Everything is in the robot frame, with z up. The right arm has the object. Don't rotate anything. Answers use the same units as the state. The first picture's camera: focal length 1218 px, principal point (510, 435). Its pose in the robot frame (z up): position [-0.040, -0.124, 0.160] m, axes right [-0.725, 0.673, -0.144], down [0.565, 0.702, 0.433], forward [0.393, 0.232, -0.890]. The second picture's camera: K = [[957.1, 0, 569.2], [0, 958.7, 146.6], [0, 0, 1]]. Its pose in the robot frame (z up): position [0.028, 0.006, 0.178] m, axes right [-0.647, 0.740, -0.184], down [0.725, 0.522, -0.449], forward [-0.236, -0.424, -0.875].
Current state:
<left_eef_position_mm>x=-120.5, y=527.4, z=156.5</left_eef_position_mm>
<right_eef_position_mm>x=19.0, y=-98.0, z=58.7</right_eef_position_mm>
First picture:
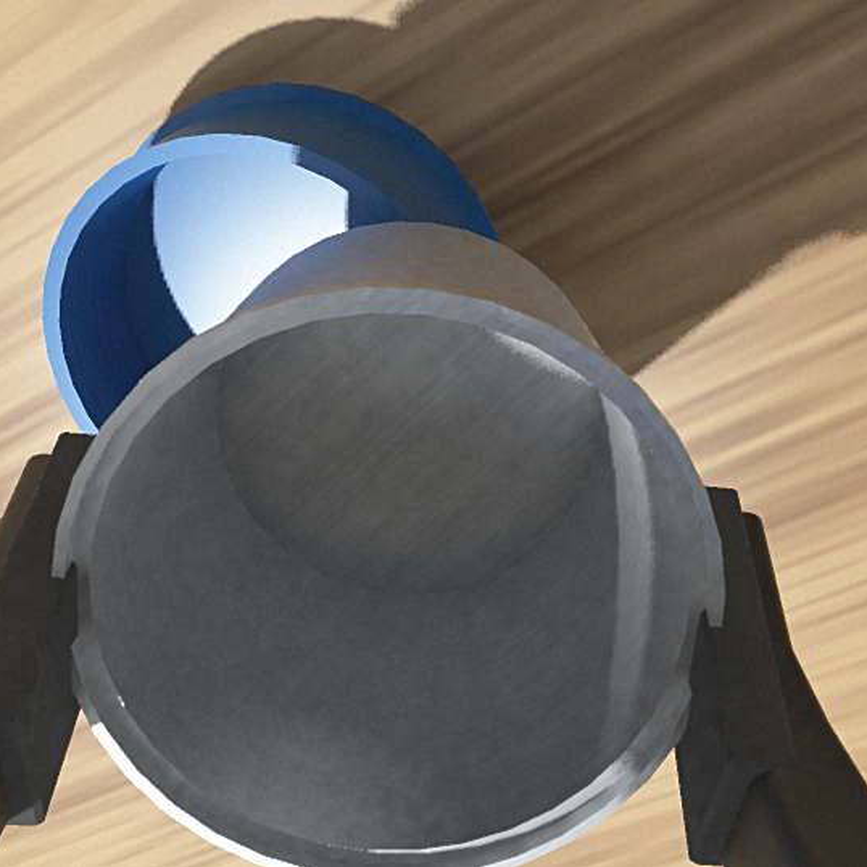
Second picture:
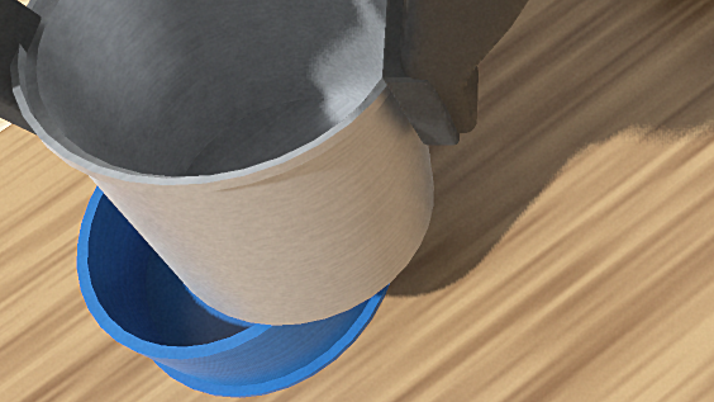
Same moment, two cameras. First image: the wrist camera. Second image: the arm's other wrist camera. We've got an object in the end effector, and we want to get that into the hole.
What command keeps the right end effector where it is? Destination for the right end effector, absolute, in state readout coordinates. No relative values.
x=19.0, y=-98.0, z=58.7
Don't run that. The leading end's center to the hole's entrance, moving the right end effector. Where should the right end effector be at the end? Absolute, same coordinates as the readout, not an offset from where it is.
x=32.1, y=-116.1, z=51.9
